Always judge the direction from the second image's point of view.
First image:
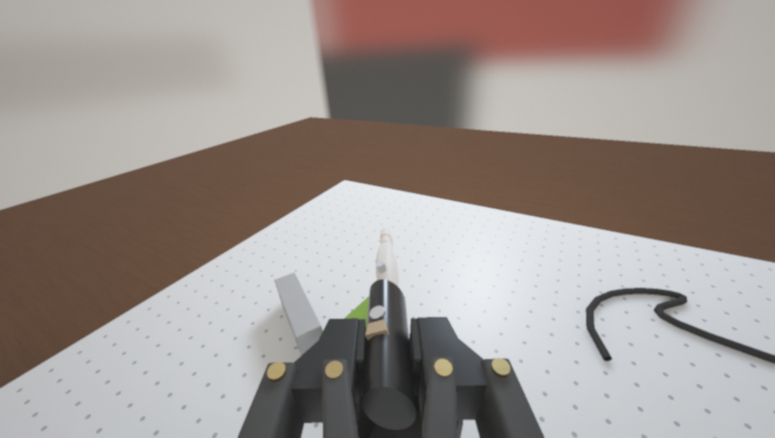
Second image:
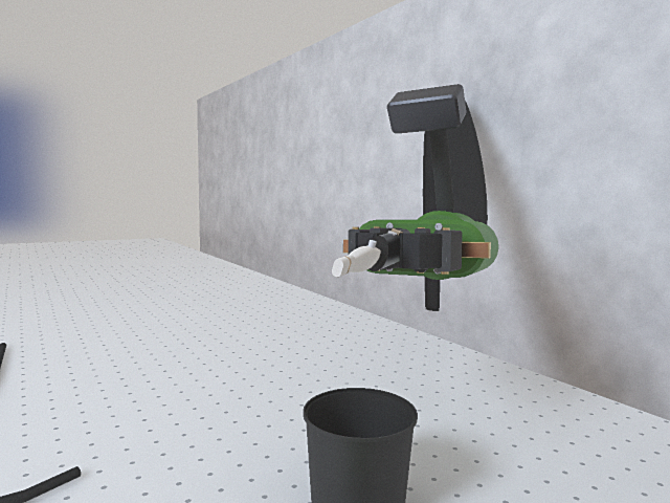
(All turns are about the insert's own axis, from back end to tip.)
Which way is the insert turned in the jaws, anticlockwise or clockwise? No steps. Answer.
Clockwise
